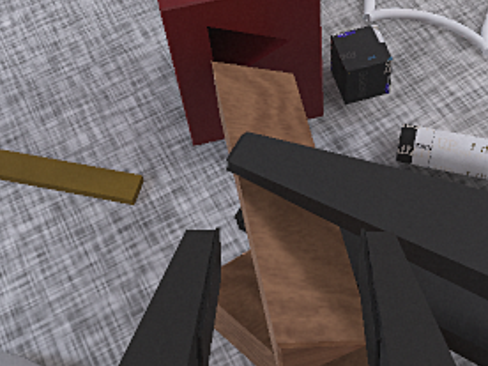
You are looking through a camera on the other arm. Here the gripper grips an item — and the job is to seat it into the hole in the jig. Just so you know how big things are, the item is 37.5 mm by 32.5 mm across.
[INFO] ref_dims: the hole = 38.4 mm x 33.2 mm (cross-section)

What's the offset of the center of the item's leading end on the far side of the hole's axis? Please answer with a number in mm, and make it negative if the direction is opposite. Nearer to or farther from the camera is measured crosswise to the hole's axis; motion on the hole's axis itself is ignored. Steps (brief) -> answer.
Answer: Tip at (241, 82), hole at (239, 51)
Gap along the axis ≈ 10.0 mm
Pushed straight in, it lands at (236, 63)
Its miss has a component of 11.2 px farther from the camera
Scale that way ≈ 1.54 px/mm
Offset = 11.2 / 1.54 = 7.3 mm
=> +7.3
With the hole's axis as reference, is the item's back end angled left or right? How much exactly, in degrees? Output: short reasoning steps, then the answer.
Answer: Tip at (241, 82)
50 mm back along its center line: (267, 185)
If it were straight, that would be at (268, 183)
The difference has a component of 1.9 px left
At about 2.67 px/mm, that's 1.9 / 2.67 = 0.7 mm
Its back end leans asin(0.7 / 50) = 1° that way, so its tip points right
=> left, 1°
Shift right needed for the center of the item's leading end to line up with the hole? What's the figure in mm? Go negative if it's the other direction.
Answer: +2.4
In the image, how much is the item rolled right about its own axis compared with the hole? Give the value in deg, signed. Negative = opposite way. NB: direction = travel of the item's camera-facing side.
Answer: +1
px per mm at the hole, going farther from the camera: 1.6
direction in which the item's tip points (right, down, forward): [-0.24, -0.77, 0.59]
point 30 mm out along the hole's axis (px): (254, 108)
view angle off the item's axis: 54°
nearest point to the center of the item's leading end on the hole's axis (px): (244, 69)
